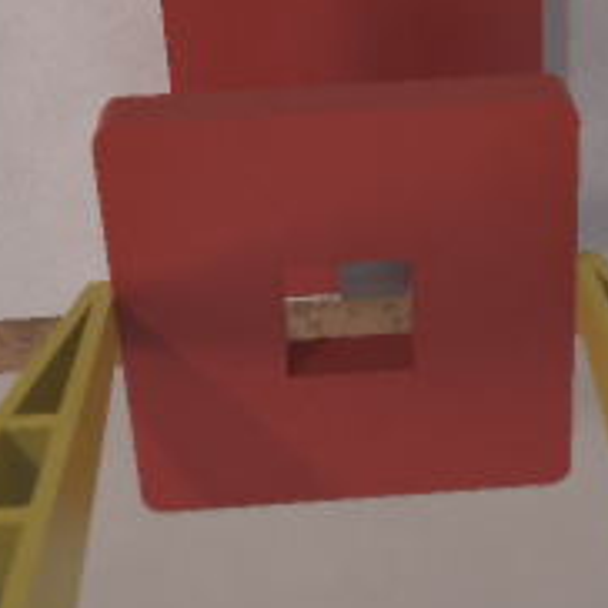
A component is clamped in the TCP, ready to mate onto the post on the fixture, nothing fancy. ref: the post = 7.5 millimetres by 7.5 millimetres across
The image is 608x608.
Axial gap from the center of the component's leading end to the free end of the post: 2.2 mm
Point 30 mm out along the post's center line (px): (387, 438)
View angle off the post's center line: 31°
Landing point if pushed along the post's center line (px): (346, 273)
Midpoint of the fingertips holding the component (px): (347, 287)
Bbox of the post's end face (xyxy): [336, 238, 407, 300]
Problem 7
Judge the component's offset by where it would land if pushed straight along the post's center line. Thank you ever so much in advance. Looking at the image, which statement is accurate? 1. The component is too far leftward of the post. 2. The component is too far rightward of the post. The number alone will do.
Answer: 1
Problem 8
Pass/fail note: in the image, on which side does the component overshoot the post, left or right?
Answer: Left
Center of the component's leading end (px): (347, 283)
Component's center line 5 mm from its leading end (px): (348, 308)
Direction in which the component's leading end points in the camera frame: [-0.08, -0.44, 0.89]
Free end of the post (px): (372, 270)
